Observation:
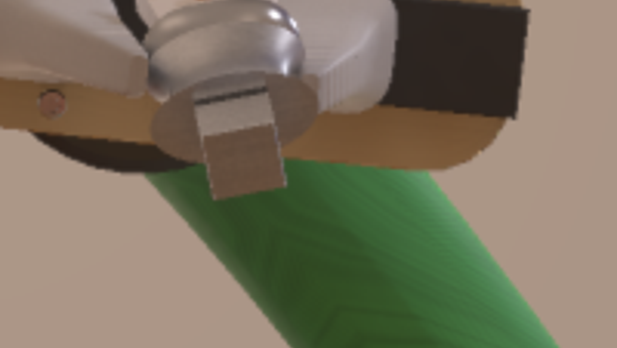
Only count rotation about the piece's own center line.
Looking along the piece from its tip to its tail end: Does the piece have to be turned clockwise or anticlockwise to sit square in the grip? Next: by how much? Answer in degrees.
19° clockwise

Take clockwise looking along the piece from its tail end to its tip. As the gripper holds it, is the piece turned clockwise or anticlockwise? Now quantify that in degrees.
19° clockwise

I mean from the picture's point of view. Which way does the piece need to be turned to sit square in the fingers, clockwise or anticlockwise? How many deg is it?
19° clockwise

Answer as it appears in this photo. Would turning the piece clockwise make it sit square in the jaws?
Yes
